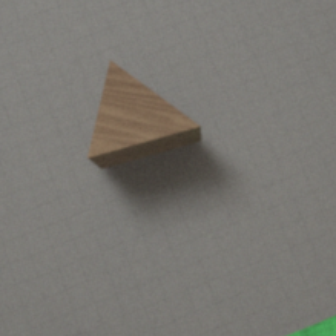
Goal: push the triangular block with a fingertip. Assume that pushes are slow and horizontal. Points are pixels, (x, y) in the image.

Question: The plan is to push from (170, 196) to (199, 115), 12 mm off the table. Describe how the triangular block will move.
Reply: It slides, and turns counterclockwise by about 45° (seen from above).
